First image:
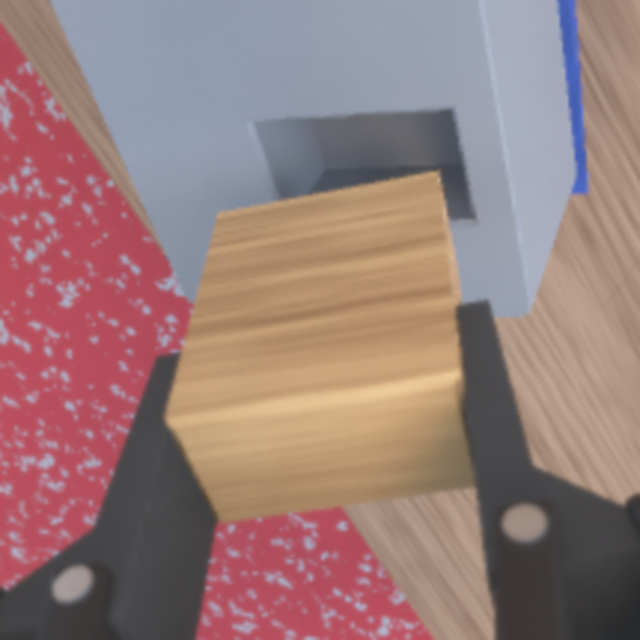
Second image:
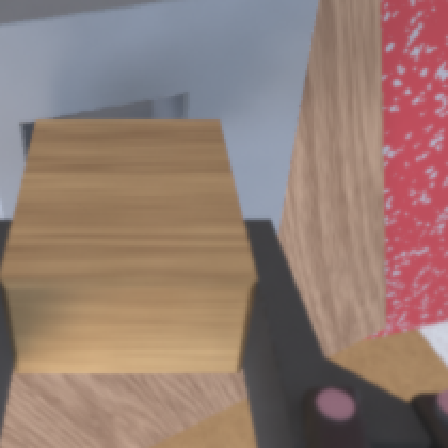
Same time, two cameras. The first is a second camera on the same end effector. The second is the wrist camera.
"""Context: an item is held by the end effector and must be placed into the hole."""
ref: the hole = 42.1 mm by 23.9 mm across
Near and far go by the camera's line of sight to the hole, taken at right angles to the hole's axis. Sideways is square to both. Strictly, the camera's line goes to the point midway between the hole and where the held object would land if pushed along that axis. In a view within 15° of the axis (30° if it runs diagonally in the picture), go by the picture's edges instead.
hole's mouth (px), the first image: (360, 173)
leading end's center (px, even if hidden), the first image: (341, 240)
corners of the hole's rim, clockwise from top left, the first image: (250, 124), (450, 112), (472, 222), (285, 224)
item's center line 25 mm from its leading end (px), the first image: (337, 321)
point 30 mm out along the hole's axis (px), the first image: (302, 261)
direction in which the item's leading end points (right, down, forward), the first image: [0.00, -0.63, 0.78]
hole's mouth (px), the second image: (109, 151)
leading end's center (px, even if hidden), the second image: (128, 161)
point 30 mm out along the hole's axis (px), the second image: (150, 216)
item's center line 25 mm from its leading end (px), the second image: (128, 224)
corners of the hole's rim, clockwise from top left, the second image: (23, 125), (185, 95), (181, 174), (35, 206)
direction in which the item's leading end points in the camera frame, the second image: [0.00, -0.64, 0.77]
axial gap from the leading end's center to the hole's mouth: 15.0 mm
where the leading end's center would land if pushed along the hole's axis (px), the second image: (108, 131)
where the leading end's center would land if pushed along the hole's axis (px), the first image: (368, 198)

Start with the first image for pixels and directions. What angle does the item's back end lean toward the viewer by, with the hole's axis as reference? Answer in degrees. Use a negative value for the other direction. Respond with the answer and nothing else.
13

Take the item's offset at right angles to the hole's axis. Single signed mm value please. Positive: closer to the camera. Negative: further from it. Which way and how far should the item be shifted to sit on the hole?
4.3

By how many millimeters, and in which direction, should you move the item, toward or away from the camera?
4.3 mm toward the camera

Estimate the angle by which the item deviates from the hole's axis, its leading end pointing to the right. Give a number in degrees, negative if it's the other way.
-15
